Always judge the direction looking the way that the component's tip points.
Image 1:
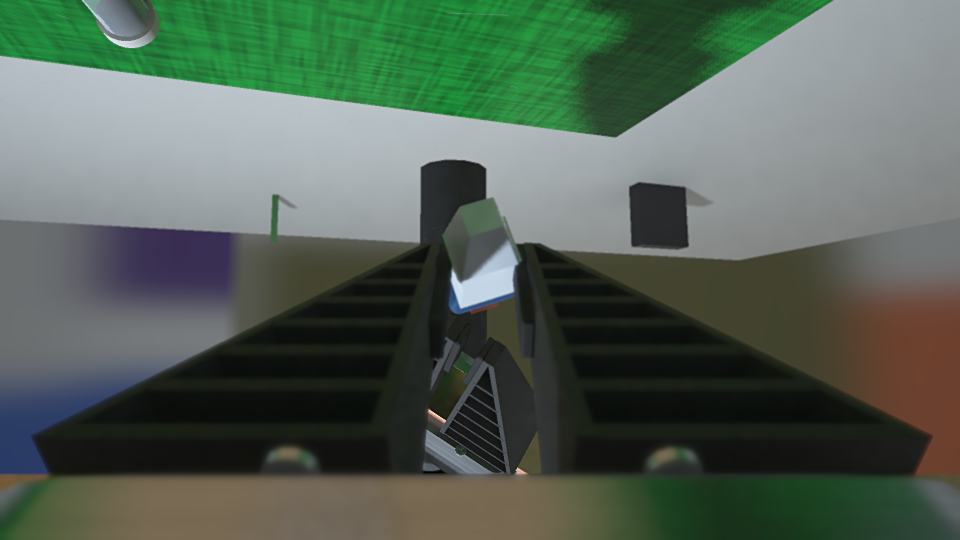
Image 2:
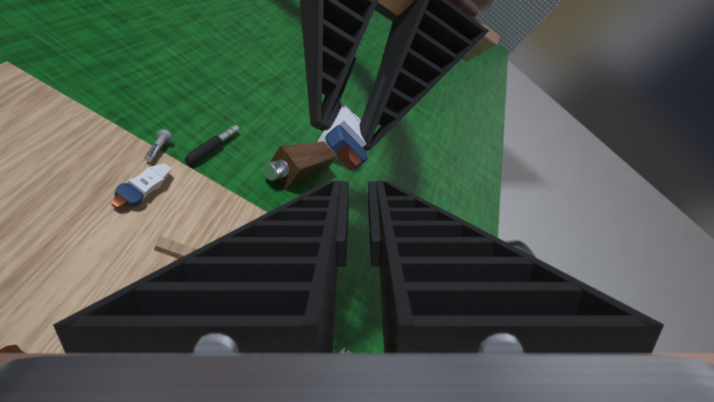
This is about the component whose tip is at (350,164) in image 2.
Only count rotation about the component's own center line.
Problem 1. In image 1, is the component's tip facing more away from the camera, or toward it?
away
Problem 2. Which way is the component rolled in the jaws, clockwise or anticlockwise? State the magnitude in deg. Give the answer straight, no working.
anticlockwise, 18.2°
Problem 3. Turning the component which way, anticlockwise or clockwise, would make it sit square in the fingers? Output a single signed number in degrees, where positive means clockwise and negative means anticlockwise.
18.2
